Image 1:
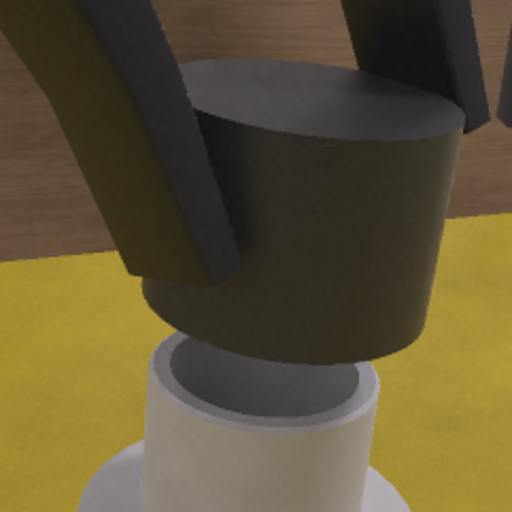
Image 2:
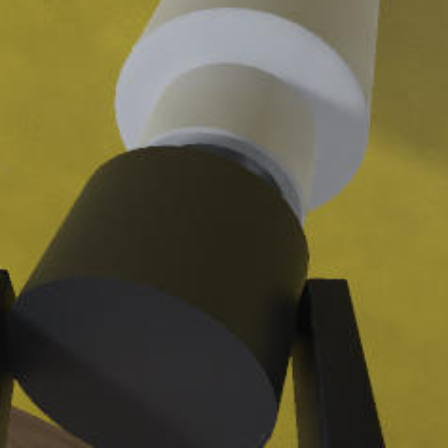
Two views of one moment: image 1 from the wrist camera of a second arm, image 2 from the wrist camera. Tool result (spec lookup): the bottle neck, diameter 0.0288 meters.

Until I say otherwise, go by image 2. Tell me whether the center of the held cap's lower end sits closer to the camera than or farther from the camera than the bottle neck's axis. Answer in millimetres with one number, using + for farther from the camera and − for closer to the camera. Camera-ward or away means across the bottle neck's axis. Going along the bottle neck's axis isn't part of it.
-0.5

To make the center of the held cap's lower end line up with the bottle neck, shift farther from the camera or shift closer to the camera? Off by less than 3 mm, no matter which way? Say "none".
none

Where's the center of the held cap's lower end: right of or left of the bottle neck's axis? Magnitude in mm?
Left, 1.3 mm

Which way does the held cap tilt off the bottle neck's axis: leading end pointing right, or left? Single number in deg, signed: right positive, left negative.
2

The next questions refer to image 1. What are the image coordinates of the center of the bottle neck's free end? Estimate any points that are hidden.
(264, 367)

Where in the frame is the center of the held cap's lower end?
(283, 299)

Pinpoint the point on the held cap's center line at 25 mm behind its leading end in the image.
(311, 98)

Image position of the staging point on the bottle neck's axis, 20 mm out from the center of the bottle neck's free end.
(280, 217)

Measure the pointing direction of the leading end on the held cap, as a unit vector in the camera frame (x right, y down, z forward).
[-0.11, 0.92, 0.39]

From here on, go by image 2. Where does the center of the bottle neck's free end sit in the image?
(210, 206)

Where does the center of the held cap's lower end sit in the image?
(189, 242)

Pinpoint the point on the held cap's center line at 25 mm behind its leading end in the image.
(134, 380)

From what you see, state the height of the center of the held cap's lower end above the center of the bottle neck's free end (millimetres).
9.4 mm

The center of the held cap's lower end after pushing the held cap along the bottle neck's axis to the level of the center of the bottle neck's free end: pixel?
(203, 201)

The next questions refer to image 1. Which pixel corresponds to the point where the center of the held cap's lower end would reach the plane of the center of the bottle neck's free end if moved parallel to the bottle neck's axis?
(275, 366)

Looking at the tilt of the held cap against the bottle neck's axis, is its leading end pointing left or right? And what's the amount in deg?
Left, 2 deg

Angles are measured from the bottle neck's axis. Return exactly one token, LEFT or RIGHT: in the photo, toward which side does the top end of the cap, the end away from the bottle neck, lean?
RIGHT
